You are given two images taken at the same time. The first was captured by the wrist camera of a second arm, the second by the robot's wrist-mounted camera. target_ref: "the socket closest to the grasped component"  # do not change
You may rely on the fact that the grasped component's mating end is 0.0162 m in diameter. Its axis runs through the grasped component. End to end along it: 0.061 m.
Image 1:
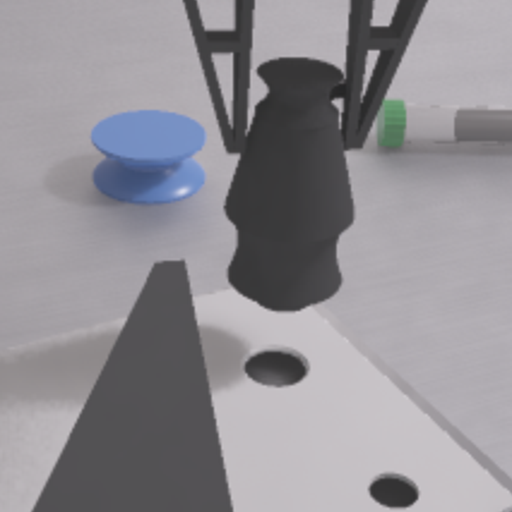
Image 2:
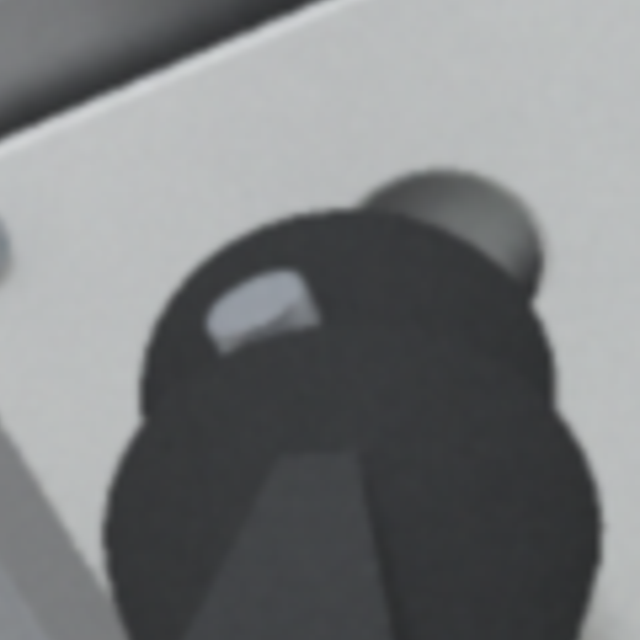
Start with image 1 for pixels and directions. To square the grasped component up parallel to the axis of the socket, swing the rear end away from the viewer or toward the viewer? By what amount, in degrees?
0°
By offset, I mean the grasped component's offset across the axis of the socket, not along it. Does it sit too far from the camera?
Yes.
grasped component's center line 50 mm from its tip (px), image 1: [296, 118]
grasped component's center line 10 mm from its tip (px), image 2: [350, 425]
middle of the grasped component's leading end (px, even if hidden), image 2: [348, 357]
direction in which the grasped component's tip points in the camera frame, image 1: [-0.04, 0.83, 0.55]
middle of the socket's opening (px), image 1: [275, 365]
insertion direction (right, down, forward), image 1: [-0.04, 0.83, 0.55]
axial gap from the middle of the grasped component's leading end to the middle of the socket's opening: 17.0 mm
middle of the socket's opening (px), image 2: [440, 274]
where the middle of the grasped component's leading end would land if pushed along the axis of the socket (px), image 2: [344, 254]
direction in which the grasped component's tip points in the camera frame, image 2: [-0.06, -0.53, 0.85]
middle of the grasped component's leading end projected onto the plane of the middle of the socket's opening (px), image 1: [278, 348]
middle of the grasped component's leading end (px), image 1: [282, 295]
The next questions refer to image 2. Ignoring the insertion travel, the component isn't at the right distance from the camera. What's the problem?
It's too close to the camera.
